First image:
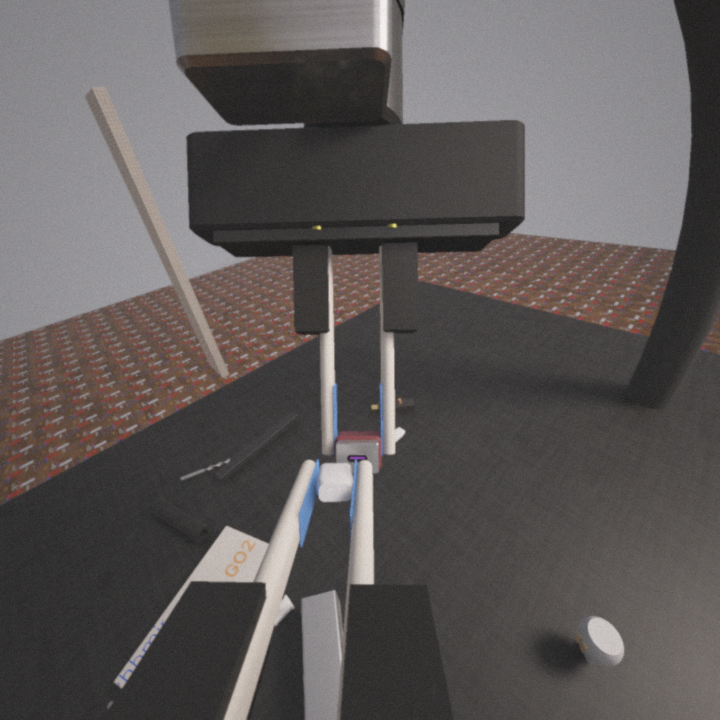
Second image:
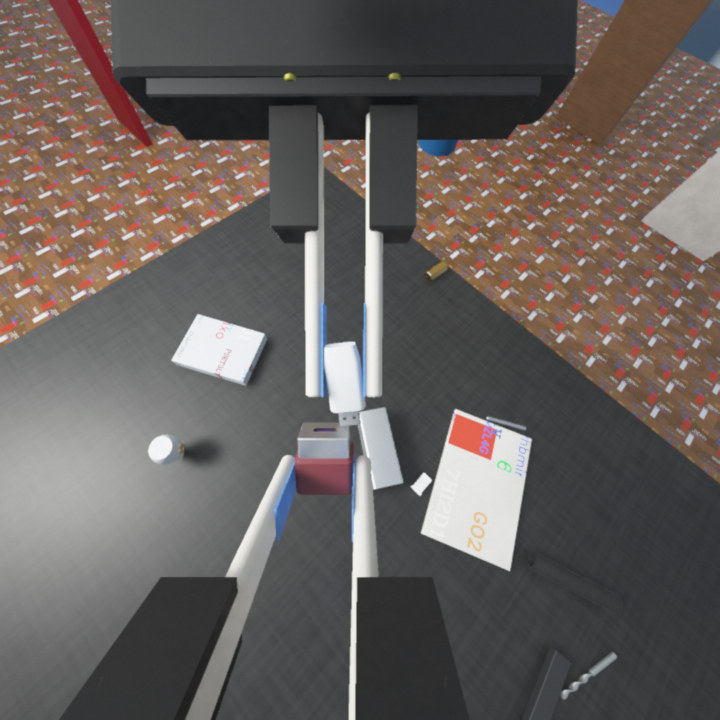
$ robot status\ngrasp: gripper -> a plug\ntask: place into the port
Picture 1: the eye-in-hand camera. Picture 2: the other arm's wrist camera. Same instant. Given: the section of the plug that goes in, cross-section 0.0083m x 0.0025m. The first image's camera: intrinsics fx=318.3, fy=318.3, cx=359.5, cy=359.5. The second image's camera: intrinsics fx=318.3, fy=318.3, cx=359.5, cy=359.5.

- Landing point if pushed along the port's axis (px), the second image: (350, 425)
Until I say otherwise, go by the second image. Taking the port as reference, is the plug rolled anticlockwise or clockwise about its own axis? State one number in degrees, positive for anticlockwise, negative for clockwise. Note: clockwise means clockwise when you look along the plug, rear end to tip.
-1
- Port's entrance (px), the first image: (357, 458)
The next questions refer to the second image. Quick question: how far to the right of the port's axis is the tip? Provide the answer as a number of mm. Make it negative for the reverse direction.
10.0
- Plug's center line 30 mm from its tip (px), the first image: (335, 490)
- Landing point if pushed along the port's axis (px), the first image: (335, 466)
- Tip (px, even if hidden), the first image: (335, 467)
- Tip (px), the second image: (350, 424)
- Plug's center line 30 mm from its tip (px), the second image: (340, 350)
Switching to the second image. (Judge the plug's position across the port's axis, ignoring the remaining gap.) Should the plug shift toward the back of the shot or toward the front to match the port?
Toward the front
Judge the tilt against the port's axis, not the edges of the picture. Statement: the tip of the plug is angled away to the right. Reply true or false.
true
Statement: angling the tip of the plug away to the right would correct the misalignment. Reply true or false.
false
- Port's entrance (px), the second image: (324, 430)
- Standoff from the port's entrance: 0.6 mm
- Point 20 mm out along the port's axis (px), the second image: (323, 380)
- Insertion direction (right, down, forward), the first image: [0.03, 0.05, 1.00]
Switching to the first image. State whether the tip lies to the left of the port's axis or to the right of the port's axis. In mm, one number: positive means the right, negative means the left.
-8.3
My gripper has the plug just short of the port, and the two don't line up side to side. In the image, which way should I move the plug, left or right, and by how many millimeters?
Right, 8.3 mm
